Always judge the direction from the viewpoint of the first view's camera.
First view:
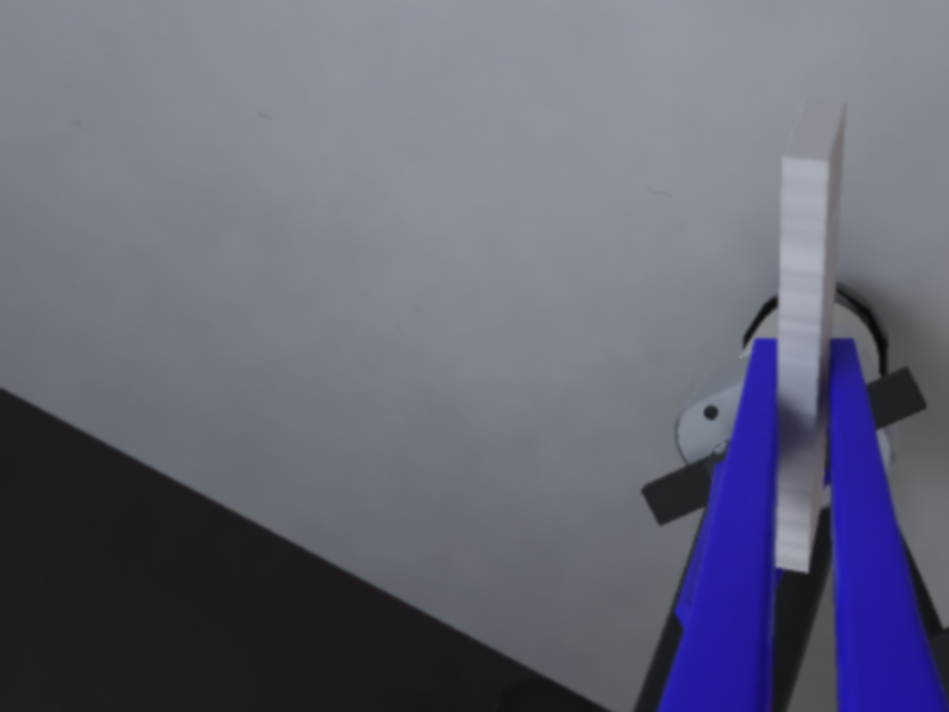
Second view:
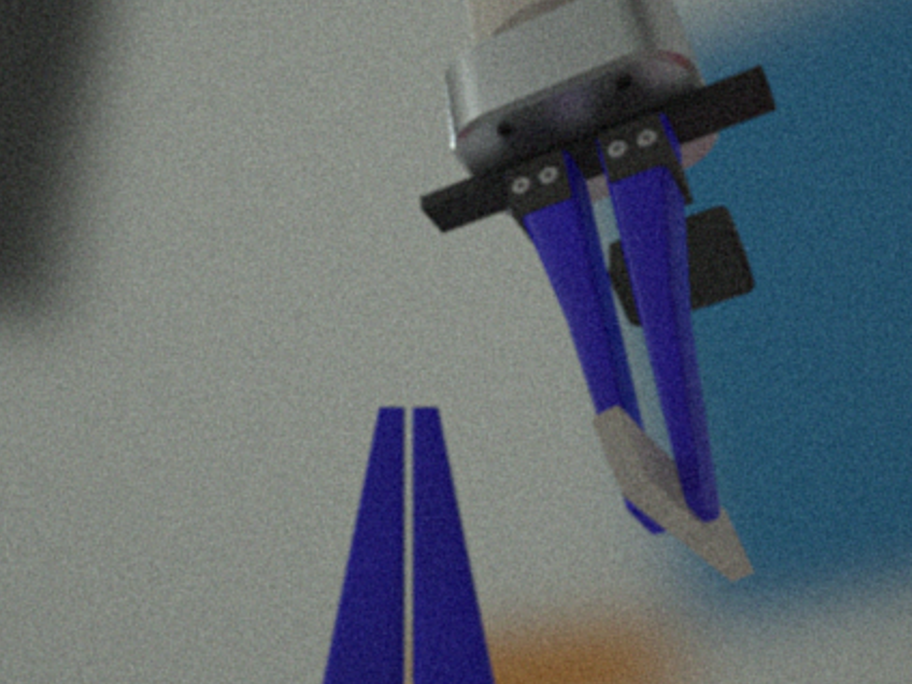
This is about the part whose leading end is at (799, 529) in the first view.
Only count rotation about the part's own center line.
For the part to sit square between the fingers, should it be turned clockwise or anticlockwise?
Anticlockwise
